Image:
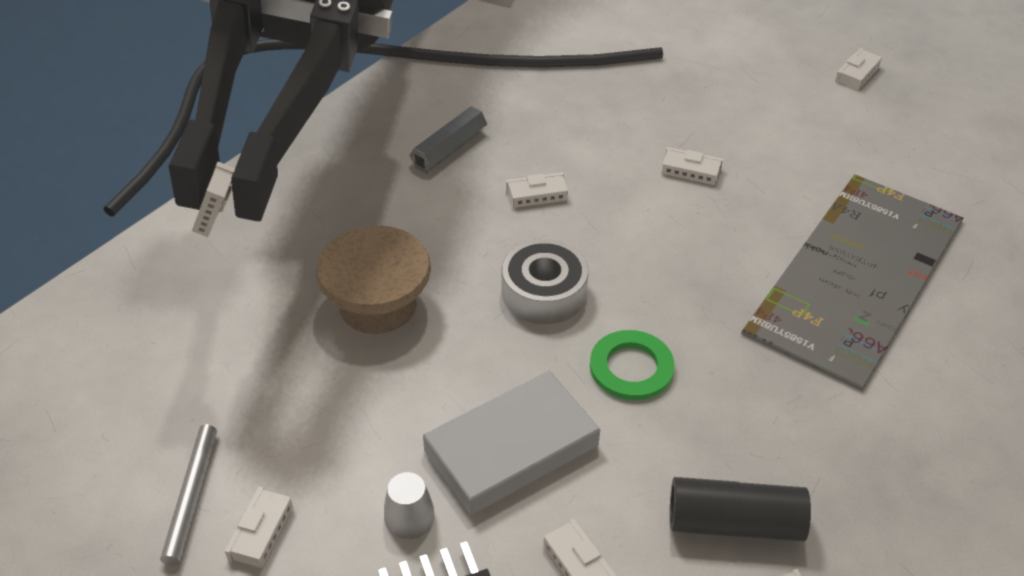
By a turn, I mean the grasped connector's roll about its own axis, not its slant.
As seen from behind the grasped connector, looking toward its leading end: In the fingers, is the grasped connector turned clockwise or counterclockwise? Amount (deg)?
Counterclockwise, 18°
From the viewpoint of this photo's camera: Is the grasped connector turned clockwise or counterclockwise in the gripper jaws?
Clockwise
